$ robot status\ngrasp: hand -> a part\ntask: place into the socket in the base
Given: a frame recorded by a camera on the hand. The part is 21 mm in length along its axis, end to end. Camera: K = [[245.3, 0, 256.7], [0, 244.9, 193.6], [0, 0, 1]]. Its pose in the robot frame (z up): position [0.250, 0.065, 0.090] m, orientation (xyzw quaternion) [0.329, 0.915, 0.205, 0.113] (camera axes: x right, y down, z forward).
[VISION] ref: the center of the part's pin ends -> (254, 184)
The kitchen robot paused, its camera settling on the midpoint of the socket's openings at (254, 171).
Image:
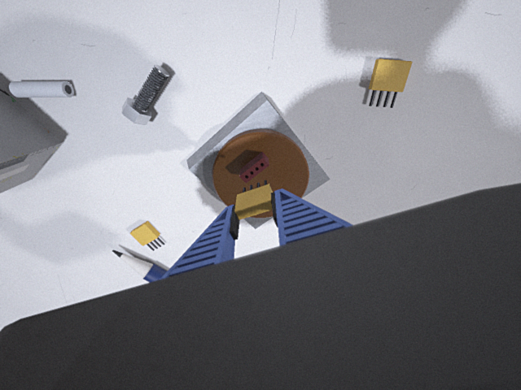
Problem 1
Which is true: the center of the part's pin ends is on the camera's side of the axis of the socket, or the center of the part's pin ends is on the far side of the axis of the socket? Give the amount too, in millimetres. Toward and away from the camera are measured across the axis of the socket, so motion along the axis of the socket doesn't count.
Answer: Far side, 0.6 mm

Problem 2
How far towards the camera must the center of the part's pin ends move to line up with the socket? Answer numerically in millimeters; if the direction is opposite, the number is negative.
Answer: +0.6

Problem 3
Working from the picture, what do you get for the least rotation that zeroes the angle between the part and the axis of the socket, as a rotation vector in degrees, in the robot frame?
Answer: [0, 0, 0]

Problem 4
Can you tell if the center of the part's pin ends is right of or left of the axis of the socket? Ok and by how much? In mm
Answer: Right, 0.5 mm

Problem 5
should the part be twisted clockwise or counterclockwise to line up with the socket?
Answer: counterclockwise

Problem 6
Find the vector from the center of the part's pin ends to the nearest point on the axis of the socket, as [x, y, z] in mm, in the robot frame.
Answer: [0.0, -0.8, 0.1]

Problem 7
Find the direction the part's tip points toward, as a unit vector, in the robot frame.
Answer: [0.00, -0.11, -0.99]

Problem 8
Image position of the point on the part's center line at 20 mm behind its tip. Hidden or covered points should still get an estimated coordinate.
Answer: (254, 209)

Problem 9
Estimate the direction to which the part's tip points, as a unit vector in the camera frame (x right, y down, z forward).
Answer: [0.00, -0.52, 0.85]

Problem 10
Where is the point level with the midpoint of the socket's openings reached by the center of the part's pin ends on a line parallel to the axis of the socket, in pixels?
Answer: (255, 172)
